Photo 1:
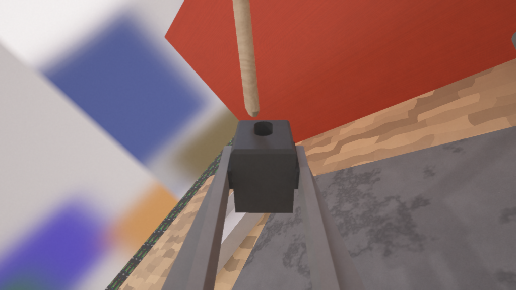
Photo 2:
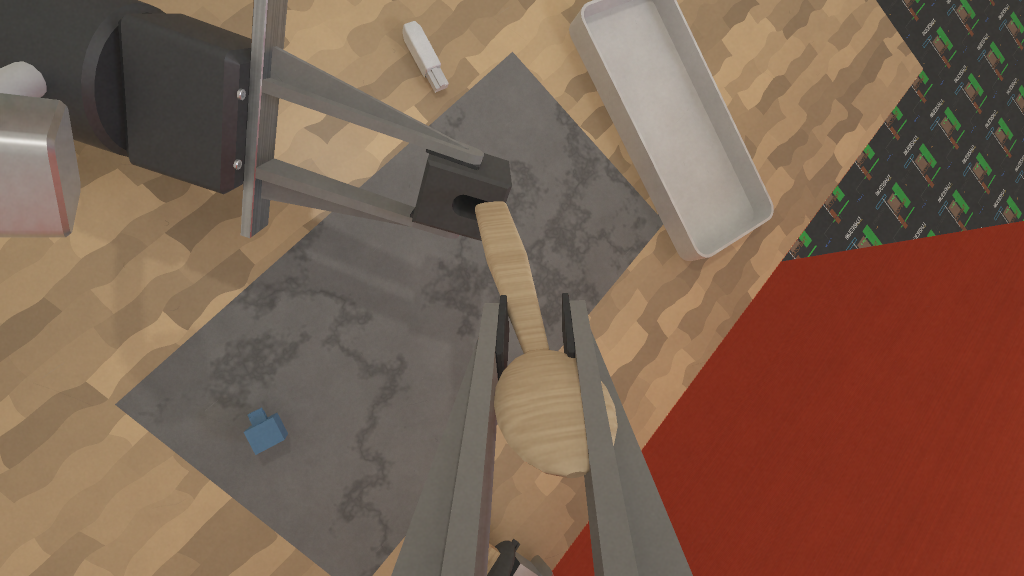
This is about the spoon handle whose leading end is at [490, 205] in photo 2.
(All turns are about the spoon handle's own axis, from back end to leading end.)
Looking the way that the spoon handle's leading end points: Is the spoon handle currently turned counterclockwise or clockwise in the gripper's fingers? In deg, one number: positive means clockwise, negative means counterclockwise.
0
